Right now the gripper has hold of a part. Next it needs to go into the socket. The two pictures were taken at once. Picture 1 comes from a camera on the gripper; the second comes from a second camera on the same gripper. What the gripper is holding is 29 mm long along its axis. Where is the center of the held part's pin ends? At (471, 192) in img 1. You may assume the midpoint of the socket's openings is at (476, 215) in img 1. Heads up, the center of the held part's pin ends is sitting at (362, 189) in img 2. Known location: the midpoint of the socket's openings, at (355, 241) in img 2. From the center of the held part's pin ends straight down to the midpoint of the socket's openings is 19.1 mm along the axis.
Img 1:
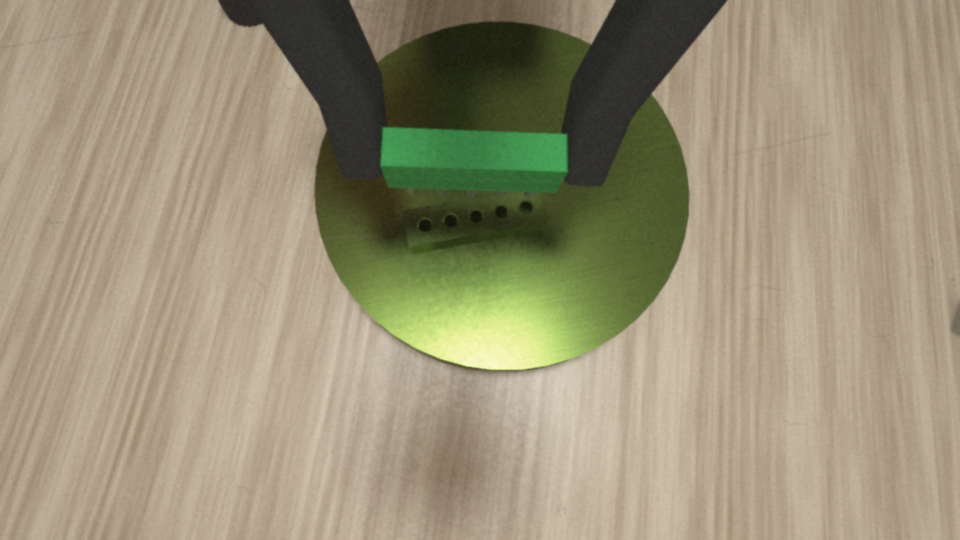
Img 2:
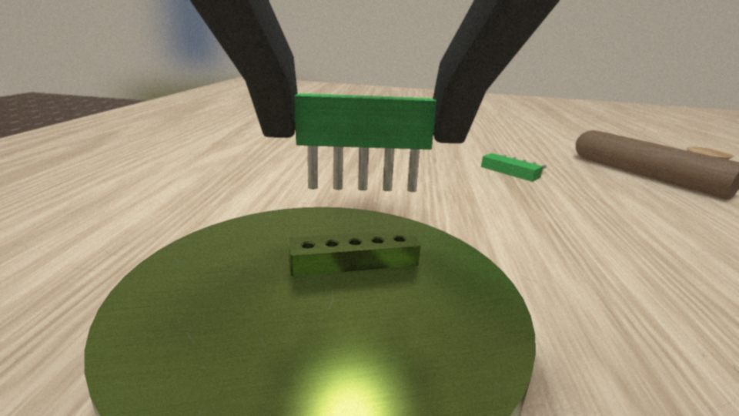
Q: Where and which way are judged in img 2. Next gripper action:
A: Swing the part's tail end 4.5° closer to the camera, pivoting on its bottom. Twist it 12.4° counterclockwise, as seen from its tail end. Move the part 1.7 mm left. Then guide it straight in.
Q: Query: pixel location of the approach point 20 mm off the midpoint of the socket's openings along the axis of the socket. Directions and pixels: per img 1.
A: (477, 189)
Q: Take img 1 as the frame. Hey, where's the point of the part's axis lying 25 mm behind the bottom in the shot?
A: (474, 156)
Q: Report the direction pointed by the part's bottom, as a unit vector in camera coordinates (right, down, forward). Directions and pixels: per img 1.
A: [-0.04, 0.18, 0.98]
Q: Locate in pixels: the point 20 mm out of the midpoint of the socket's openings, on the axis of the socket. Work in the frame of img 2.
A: (357, 186)
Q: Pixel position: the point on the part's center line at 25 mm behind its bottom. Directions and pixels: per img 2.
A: (365, 110)
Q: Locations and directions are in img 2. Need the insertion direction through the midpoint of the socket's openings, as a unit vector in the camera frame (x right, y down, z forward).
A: [-0.05, 0.91, 0.40]
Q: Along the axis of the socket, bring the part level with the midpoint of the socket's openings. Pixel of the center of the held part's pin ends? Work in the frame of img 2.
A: (360, 241)
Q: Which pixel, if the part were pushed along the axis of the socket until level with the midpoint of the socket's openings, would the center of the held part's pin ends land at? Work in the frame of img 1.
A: (470, 216)
